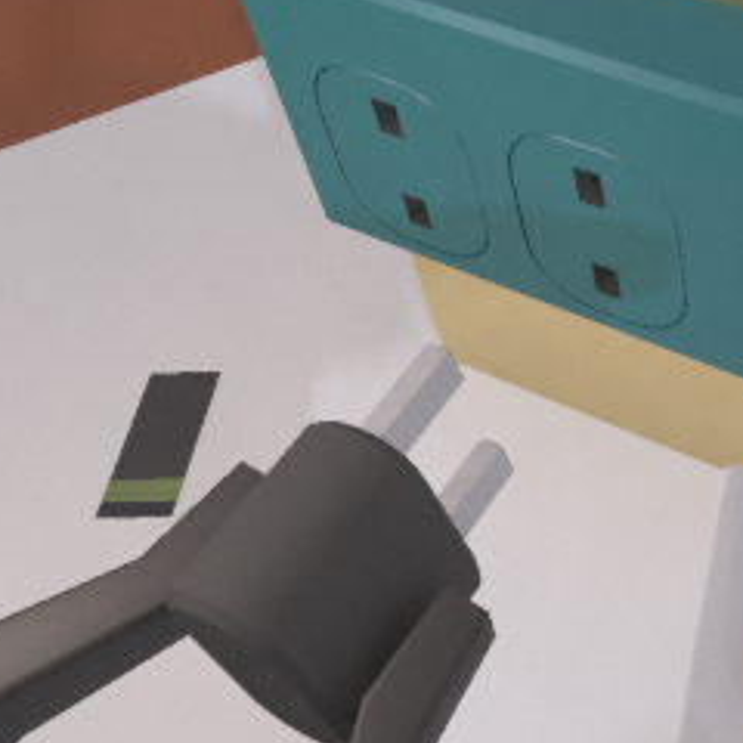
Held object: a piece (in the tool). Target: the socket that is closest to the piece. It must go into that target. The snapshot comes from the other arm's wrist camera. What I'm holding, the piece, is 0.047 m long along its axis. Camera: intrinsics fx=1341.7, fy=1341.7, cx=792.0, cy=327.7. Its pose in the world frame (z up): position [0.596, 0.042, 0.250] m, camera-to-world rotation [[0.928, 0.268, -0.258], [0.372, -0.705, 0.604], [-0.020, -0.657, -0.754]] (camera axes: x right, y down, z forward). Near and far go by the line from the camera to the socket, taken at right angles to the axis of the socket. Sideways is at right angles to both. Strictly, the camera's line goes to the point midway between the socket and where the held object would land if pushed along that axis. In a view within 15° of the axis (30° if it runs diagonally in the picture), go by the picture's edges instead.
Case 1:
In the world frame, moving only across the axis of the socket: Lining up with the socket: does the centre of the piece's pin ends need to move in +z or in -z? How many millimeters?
3.8 mm -z
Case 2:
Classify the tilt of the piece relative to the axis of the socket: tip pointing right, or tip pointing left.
left
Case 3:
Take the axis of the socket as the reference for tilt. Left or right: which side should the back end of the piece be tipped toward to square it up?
Left
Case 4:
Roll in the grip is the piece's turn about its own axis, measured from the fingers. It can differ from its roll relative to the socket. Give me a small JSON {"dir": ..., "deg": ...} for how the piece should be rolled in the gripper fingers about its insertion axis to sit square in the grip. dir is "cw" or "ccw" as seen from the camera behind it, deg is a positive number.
{"dir": "cw", "deg": 21}
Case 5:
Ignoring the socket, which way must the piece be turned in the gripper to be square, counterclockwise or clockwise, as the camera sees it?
It must be turned clockwise in the gripper.
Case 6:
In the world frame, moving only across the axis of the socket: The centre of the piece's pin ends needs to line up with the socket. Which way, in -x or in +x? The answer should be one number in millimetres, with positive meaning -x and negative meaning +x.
4.9
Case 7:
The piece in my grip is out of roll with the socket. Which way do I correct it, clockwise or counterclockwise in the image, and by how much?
Clockwise, by 8°.
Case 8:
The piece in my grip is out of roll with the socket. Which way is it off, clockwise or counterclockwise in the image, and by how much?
Counterclockwise, by 8°.
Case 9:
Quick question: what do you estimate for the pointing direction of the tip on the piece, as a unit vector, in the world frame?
[0.08, 1.00, 0.05]
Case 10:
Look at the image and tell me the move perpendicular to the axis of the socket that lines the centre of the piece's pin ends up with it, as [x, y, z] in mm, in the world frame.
[-4.9, 0.4, -3.8]
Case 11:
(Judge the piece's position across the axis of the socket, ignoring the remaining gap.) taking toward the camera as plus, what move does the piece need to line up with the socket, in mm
-5.8 mm
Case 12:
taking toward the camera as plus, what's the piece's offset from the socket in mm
+5.8 mm
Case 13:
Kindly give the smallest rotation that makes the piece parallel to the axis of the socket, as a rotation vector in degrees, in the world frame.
[-3, 0, 0]
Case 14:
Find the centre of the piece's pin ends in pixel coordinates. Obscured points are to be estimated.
(474, 408)
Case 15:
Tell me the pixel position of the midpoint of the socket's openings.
(598, 236)
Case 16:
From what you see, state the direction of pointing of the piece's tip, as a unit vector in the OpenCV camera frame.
[0.44, -0.71, 0.55]
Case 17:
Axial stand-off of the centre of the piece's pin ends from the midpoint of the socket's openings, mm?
41.1 mm
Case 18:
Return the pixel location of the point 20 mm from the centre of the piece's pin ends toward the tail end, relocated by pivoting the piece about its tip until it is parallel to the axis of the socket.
(389, 511)
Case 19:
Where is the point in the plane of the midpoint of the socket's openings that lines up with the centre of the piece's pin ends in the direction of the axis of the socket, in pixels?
(620, 229)
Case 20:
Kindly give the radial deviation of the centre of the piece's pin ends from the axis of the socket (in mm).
6.2
